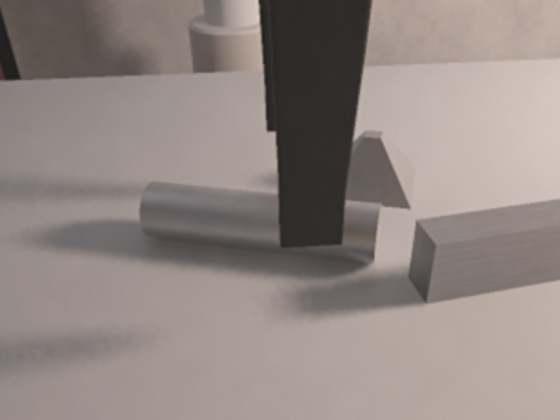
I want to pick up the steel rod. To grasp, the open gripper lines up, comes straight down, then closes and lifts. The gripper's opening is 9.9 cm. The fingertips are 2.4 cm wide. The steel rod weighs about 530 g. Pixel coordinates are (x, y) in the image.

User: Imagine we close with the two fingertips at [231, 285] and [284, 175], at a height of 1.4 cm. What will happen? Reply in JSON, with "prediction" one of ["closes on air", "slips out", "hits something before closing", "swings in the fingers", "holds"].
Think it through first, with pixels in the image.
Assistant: Way in: clear.
The fingers overlap it by 1.4 cm from their tips.
Width at the pads: 2.7 cm
Once gripped, the pads press on it head-on.
Weight: about 530 g
Center of mass: [261, 220], 0.0 cm horizontally from the middle of where it's gripped
The pads can hold that.
Answer: {"prediction": "holds"}
